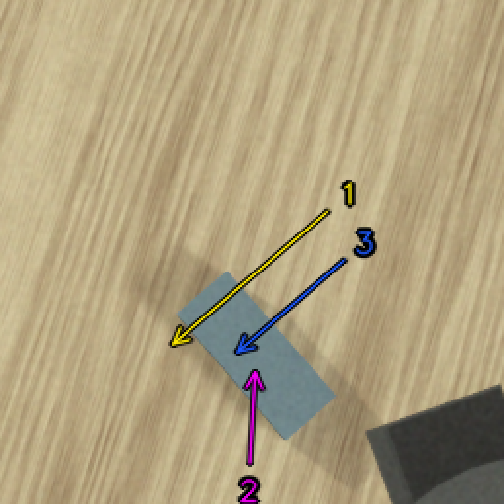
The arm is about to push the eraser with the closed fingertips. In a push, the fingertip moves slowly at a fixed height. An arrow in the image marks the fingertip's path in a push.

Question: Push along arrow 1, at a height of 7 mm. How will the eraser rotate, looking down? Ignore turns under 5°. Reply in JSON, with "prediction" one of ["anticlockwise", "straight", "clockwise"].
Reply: {"prediction": "anticlockwise"}
